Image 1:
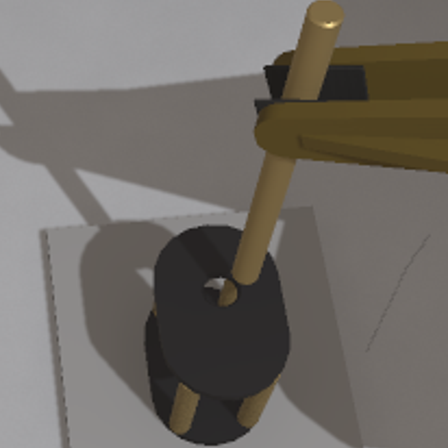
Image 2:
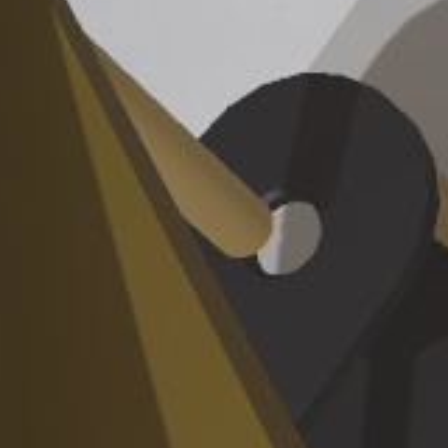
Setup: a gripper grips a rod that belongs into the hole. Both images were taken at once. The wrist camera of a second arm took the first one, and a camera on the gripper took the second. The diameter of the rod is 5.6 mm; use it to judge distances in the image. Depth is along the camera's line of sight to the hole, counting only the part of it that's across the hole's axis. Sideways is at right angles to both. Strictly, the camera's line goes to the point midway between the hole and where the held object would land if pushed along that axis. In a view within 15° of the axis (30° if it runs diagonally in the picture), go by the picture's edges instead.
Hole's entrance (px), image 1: (221, 288)
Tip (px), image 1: (245, 274)
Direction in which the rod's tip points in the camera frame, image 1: [-0.02, 0.45, 0.89]
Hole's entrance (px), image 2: (280, 232)
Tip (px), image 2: (246, 229)
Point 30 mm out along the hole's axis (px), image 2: (90, 101)
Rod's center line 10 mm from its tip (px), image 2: (192, 180)
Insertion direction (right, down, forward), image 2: [0.64, 0.47, 0.60]
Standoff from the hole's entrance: 8.9 mm
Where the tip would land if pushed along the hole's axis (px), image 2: (298, 264)
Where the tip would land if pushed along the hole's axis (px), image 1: (238, 293)
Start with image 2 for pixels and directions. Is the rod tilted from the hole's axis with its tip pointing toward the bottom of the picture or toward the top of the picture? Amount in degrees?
5° down
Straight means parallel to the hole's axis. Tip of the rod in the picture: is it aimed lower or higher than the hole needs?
lower
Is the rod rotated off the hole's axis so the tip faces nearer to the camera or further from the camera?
Further
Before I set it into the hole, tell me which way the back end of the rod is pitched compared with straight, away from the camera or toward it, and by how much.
Toward the camera by 2°
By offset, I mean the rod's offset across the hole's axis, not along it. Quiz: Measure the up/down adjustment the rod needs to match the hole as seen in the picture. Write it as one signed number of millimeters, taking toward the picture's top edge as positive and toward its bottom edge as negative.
+1.5 mm
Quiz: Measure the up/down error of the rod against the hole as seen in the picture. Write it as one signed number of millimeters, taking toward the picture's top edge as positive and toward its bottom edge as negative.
-1.5 mm
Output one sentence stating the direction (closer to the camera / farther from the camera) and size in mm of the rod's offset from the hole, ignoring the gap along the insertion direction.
The rod is 3.6 mm closer to the camera.
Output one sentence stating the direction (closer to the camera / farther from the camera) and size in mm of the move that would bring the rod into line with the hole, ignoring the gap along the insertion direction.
Move it 3.6 mm farther from the camera.
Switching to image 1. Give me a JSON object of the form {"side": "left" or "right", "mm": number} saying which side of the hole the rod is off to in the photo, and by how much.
{"side": "right", "mm": 3.9}
